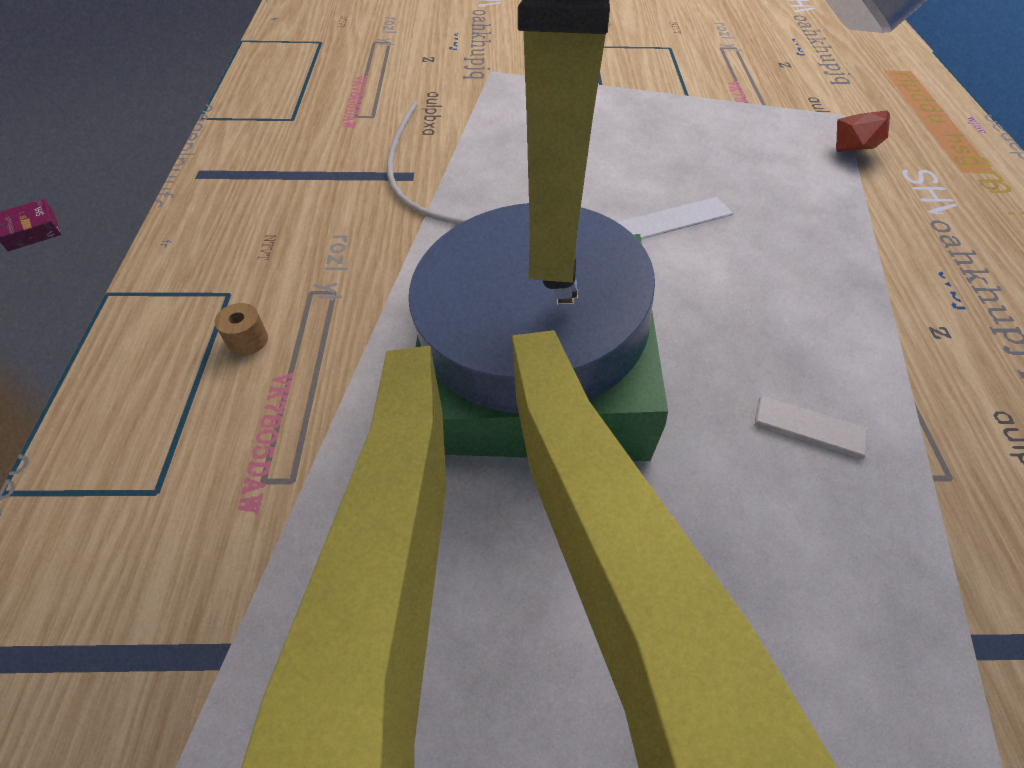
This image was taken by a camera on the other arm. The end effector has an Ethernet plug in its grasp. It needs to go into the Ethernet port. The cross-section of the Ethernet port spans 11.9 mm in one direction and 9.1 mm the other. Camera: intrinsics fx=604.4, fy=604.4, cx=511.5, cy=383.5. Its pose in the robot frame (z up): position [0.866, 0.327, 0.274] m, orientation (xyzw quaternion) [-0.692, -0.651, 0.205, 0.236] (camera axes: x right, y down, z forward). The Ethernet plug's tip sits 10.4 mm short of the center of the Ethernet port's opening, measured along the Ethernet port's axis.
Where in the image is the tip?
(564, 287)

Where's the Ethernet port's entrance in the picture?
(564, 294)

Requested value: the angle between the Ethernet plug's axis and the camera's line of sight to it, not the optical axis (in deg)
29.5

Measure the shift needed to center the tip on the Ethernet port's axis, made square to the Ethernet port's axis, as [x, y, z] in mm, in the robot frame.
[-6.0, 0.5, 0.0]

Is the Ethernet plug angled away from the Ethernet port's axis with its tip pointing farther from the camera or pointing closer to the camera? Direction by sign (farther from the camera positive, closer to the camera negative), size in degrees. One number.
16.9

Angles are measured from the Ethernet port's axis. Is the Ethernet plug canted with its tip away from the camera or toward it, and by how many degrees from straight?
Tip away from the camera, 16.9°

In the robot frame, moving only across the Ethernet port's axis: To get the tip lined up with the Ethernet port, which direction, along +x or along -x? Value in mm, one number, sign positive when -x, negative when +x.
6

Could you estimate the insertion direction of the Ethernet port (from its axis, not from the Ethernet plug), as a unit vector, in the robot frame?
[0.01, 0.12, -0.99]

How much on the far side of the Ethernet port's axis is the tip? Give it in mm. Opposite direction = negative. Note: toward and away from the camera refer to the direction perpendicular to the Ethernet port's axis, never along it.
-6

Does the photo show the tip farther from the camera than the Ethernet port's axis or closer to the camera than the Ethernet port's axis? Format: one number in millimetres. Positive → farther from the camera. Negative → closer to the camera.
-6

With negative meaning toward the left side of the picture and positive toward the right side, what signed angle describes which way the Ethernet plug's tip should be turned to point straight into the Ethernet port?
-7.4°

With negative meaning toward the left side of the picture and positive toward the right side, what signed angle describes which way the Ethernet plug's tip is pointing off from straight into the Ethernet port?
+7.4°

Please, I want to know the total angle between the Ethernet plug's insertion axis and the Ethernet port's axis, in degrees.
18.4
